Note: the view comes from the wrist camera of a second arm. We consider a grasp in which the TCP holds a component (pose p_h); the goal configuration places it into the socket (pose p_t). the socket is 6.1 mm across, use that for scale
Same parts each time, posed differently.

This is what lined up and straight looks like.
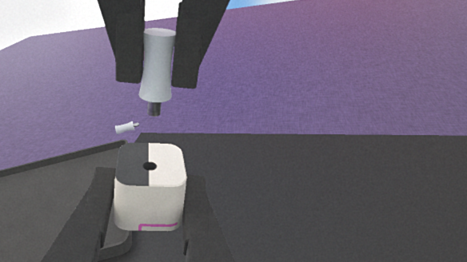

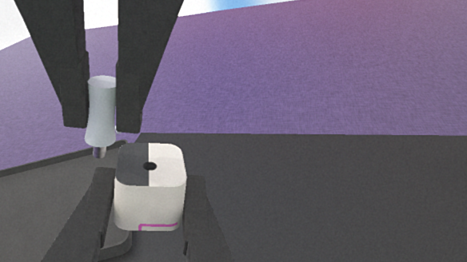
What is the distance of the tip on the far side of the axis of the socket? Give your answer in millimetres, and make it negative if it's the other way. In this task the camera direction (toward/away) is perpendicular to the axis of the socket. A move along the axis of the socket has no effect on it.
4
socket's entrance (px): x=149, y=166
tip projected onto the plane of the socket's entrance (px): x=99, y=159
